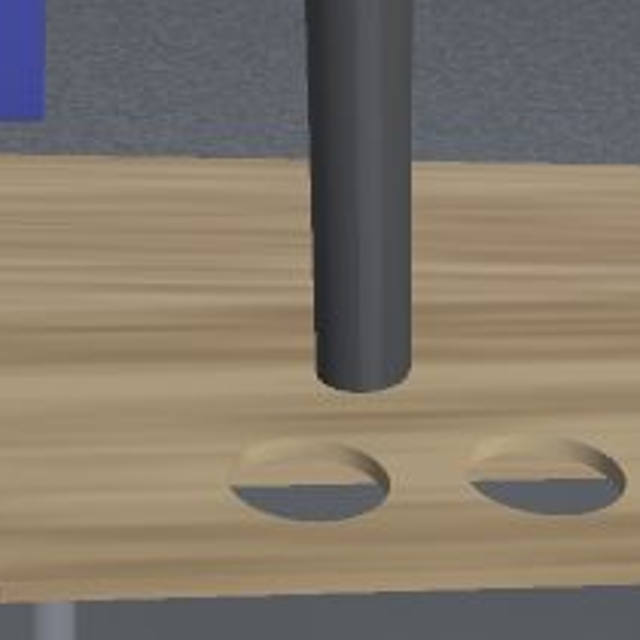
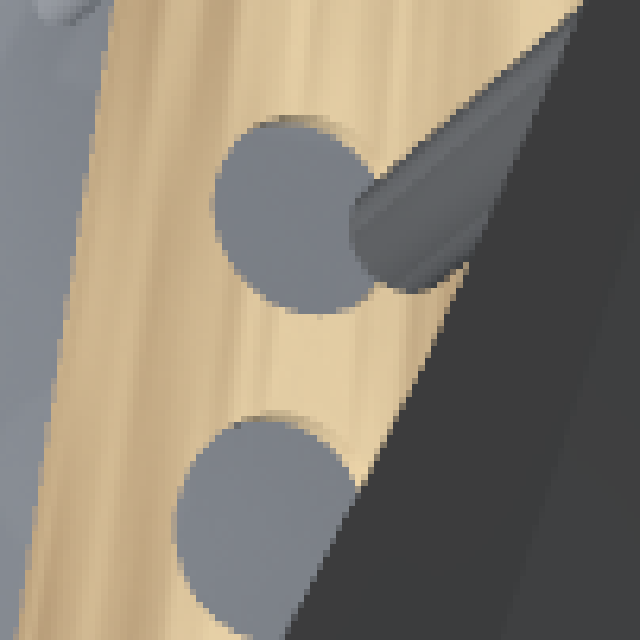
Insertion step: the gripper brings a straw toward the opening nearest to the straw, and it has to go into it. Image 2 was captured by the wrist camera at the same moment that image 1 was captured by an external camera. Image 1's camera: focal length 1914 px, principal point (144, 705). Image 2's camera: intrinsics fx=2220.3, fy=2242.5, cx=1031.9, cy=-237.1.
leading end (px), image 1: (363, 369)
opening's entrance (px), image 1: (308, 478)
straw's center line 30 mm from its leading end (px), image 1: (359, 91)
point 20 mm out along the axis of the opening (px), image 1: (323, 307)
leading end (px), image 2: (403, 235)
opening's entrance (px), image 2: (311, 212)
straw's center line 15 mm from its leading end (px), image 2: (500, 156)
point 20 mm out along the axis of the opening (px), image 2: (434, 134)
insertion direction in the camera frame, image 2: [-0.69, 0.43, 0.58]
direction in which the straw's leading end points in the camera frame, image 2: [-0.66, 0.53, 0.54]
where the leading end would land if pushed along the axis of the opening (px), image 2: (332, 278)
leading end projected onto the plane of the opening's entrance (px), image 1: (353, 466)
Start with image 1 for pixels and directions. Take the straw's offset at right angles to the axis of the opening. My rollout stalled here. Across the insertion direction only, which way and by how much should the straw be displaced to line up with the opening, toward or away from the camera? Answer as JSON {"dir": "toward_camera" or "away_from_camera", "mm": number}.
{"dir": "toward_camera", "mm": 3.6}
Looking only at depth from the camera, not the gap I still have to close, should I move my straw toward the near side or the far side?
Toward the near side.
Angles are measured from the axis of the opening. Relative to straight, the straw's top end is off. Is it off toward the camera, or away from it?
toward
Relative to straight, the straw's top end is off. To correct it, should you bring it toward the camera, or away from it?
away
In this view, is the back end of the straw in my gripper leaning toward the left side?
Yes
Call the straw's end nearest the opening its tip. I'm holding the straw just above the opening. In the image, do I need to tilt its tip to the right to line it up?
No
